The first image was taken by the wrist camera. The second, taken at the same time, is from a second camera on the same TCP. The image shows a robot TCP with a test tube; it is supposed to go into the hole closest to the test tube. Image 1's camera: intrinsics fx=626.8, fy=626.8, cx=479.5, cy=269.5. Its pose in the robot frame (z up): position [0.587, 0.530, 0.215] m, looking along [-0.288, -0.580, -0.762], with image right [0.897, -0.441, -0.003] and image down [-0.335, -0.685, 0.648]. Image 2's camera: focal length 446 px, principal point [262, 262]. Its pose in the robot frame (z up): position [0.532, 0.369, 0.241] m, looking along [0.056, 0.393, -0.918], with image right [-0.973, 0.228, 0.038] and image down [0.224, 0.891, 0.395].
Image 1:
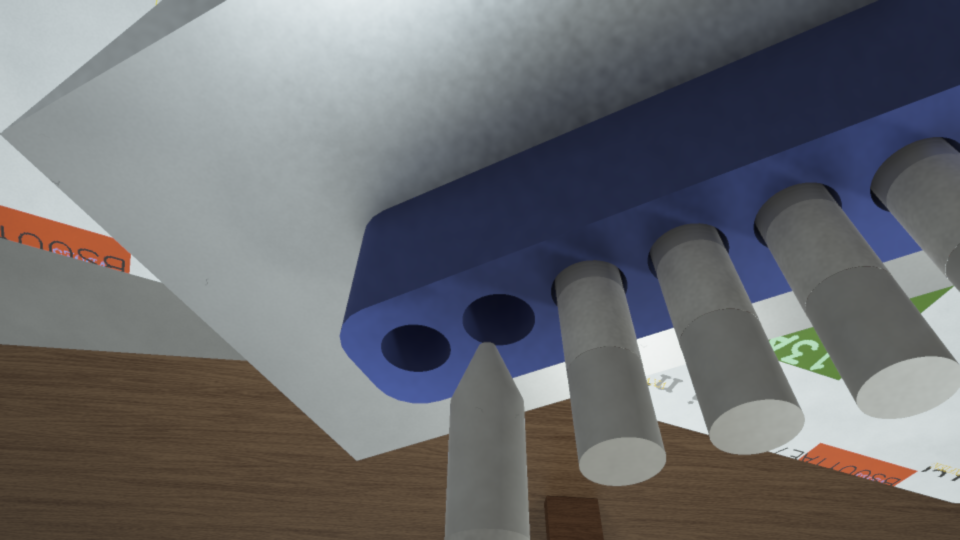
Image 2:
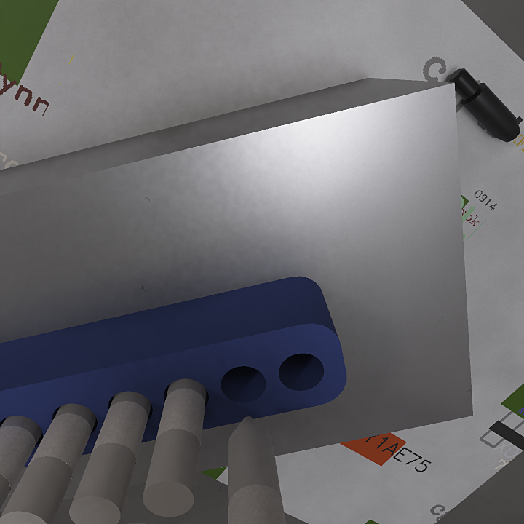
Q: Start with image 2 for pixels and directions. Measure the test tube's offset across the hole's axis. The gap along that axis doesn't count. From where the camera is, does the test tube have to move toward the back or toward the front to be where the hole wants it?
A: front

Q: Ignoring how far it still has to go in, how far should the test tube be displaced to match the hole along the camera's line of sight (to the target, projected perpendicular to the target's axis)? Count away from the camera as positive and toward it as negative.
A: -4.4 mm

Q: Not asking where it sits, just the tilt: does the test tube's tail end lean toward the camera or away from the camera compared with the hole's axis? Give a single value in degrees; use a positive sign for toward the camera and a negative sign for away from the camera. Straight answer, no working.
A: 9

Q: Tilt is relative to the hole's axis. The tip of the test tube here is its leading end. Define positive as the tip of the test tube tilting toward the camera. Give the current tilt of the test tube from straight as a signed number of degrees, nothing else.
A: -9

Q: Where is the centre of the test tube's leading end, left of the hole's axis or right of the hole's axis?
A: Right

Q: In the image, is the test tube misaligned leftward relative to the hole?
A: No

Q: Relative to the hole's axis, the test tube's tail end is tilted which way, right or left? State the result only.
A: Right

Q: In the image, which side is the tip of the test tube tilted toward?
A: Left

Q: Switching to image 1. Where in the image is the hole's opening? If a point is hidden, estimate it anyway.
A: [498, 320]

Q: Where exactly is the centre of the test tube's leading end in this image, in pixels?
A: [487, 347]

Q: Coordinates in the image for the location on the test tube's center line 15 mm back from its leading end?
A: [487, 428]

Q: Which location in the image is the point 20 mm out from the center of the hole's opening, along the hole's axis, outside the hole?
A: [501, 407]

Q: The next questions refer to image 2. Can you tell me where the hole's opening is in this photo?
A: [243, 384]

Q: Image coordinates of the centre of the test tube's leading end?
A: [248, 420]

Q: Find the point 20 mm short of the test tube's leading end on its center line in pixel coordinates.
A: [252, 469]

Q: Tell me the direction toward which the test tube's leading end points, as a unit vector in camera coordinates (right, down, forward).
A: [-0.08, -0.24, 0.97]

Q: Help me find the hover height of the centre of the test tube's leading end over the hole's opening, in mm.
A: 10.4 mm

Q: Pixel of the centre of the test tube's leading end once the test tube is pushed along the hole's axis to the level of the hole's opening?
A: [247, 396]

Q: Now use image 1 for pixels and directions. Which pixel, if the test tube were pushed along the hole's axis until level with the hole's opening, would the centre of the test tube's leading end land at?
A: [486, 305]
